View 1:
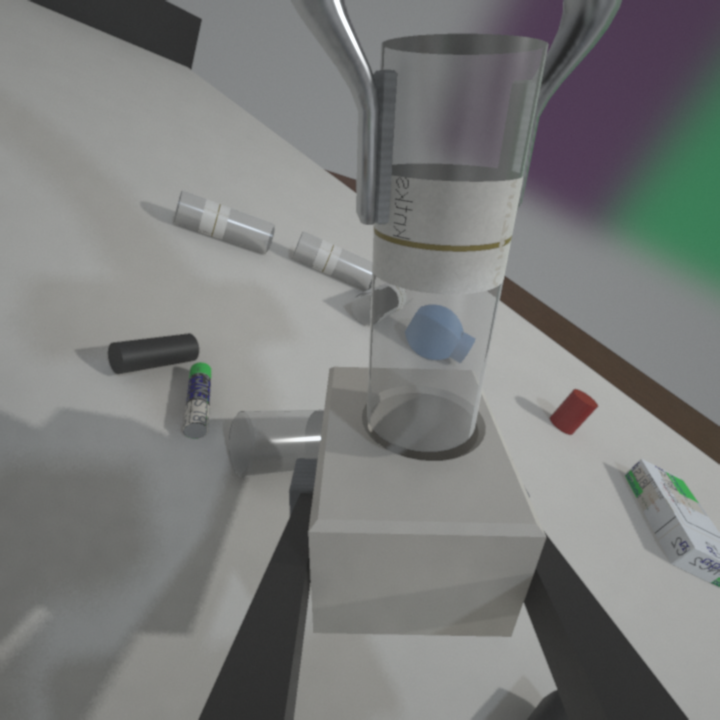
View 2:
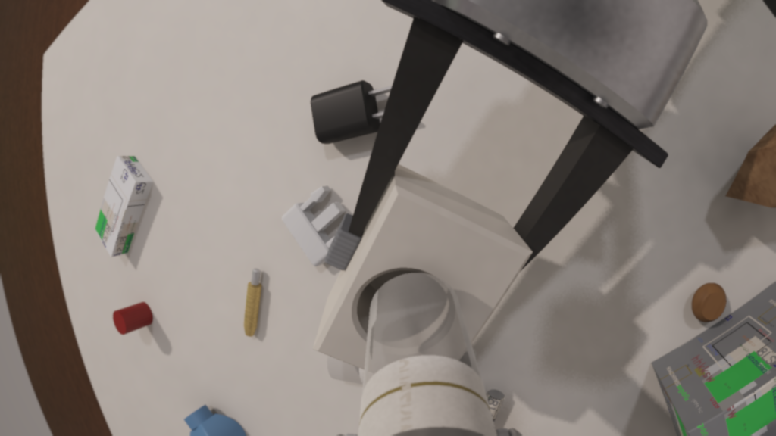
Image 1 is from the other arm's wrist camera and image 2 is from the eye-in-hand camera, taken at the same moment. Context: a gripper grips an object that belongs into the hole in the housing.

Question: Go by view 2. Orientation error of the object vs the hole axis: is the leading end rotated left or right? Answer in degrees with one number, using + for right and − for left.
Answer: 0

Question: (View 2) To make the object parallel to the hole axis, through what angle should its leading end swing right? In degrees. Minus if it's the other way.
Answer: 0

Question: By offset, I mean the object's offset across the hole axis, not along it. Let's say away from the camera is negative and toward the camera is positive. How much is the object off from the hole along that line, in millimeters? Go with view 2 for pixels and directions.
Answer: +3 mm

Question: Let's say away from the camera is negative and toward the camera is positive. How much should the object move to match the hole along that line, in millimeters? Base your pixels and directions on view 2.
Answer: -3 mm

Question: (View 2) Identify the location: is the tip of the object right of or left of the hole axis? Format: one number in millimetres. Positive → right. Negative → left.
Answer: 4
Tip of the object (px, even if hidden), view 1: [420, 418]
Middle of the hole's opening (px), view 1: [422, 418]
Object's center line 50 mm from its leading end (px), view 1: [442, 221]
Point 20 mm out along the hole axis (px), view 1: [430, 354]
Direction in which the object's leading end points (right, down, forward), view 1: [-0.02, 0.87, 0.50]
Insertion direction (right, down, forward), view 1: [-0.03, 0.87, 0.49]
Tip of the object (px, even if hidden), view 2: [414, 311]
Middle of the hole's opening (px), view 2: [403, 314]
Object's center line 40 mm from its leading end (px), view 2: [423, 403]
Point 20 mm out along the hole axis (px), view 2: [405, 352]
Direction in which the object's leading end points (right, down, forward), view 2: [0.01, -0.32, 0.95]
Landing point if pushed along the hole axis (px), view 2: [414, 305]
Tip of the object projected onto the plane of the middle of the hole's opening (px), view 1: [418, 428]

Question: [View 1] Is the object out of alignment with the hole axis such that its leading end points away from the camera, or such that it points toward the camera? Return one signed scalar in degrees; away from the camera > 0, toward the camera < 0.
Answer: 0
